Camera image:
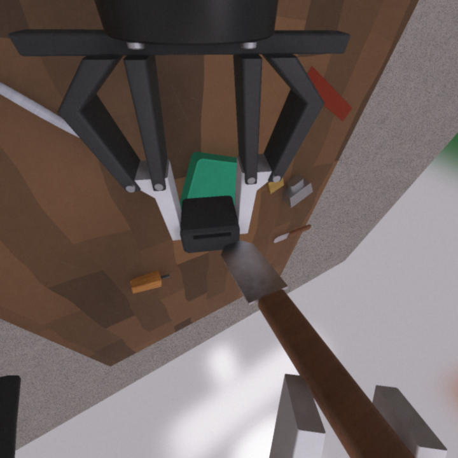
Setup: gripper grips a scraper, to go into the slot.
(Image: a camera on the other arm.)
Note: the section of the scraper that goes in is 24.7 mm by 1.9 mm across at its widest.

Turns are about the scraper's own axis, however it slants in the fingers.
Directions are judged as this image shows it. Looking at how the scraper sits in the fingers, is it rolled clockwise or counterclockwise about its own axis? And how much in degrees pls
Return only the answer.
5.8° counterclockwise
